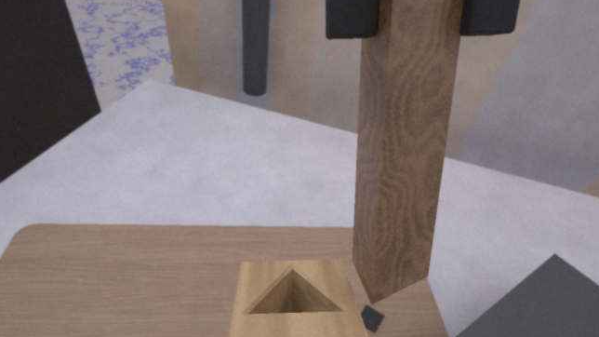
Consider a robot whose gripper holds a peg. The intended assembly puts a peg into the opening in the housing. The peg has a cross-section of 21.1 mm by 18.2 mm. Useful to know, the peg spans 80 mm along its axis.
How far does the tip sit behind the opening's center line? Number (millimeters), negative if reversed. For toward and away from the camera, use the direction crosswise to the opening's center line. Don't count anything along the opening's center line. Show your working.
Tip at (383, 281), opening at (294, 293)
Gap along the axis ≈ 3.1 mm
Pushed straight in, it lands at (382, 291)
Its miss has a component of 10.5 px away from the viewer
Scale that way ≈ 2.17 px/mm
Offset = 10.5 / 2.17 = 4.8 mm
So: 4.8
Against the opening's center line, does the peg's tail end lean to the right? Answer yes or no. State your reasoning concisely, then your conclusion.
Tip at (383, 281)
50 mm back along its center line: (399, 81)
If it were straight, that would be at (406, 81)
The difference has a component of 6.7 px to the left
At about 4.82 px/mm, that's 6.7 / 4.82 = 1.4 mm
Its tail end leans asin(1.4 / 50) = 2° that way, so its tip points to the right
So: No
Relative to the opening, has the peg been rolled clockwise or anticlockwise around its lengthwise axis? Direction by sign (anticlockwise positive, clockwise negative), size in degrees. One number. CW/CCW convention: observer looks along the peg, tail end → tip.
31
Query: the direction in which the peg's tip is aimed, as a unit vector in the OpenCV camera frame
[0.02, 0.93, 0.38]
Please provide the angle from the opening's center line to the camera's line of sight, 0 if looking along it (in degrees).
55
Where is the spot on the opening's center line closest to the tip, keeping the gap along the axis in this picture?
(294, 283)
